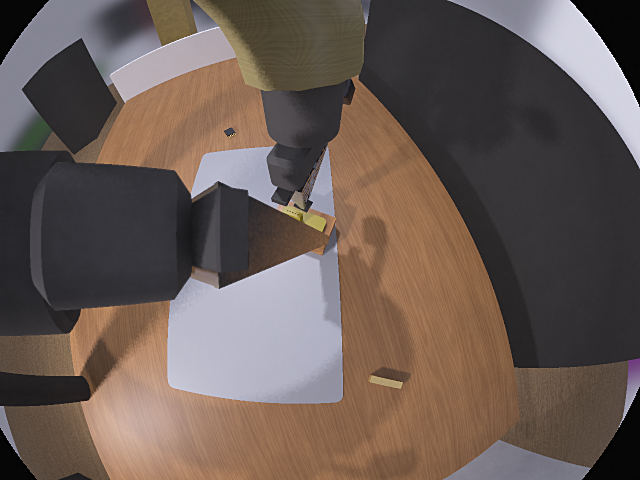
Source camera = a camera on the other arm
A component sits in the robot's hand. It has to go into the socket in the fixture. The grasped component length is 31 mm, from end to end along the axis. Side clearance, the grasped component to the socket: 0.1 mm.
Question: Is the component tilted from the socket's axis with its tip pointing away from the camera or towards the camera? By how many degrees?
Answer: Hard to tell from this view: somewhere between 3° away and 42° away. A closer look or another angle would help.
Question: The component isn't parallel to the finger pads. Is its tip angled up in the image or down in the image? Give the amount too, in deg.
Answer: Can't tell exactly from this view: probably between 45° up and 7° down. I'd look again from closer, or from another side.
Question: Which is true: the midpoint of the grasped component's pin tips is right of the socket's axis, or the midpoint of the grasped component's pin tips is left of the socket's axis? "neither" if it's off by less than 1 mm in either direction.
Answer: Right
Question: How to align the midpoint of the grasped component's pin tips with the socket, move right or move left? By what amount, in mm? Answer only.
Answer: Left, 8.6 mm
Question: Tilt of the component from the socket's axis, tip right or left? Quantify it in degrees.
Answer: Can't tell exactly from this view: probably between 45° left and 6° left. A closer look or another angle would help.
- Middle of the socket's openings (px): (292, 212)
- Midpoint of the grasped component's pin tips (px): (299, 210)
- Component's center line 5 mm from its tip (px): (300, 208)
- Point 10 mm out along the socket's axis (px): (292, 208)
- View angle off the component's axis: 27°
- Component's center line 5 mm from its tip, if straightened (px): (299, 208)
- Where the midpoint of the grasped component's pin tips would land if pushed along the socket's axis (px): (299, 211)
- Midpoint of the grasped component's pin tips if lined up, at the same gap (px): (292, 211)
